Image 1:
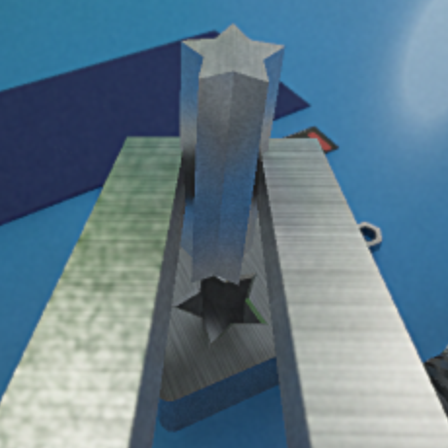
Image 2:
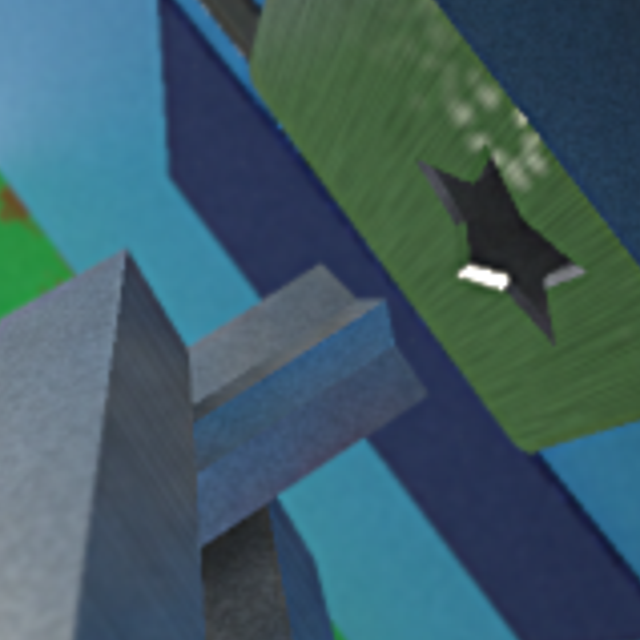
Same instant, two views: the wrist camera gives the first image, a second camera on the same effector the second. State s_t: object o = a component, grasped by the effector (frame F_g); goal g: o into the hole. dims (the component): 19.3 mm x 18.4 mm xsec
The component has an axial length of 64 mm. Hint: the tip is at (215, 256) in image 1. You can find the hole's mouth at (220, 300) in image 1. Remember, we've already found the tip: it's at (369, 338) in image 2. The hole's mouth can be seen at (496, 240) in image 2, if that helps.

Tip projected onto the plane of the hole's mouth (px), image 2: (498, 252)
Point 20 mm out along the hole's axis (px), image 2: (355, 334)
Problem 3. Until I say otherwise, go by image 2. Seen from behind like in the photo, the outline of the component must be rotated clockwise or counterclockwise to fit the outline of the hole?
counterclockwise
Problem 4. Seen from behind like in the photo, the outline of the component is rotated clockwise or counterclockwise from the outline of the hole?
clockwise
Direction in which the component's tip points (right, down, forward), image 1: [-0.04, 0.73, 0.68]
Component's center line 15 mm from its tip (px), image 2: (262, 408)
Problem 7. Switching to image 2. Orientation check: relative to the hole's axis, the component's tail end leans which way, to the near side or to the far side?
Near side
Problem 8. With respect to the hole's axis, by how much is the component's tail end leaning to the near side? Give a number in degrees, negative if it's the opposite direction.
4.4
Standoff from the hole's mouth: 18.5 mm
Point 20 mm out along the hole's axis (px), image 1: (221, 255)
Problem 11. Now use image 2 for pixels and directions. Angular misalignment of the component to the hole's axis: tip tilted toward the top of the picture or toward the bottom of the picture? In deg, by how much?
0.9° down
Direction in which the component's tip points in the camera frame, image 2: [0.83, -0.52, 0.18]
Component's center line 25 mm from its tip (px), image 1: (221, 193)
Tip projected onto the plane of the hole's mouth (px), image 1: (214, 297)
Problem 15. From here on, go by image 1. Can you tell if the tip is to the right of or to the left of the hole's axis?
Left
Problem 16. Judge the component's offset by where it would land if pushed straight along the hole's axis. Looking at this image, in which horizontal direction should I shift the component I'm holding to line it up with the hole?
To the right.
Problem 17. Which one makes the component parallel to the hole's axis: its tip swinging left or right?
Right
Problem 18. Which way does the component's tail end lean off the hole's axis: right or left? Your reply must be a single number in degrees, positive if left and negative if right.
-2.5
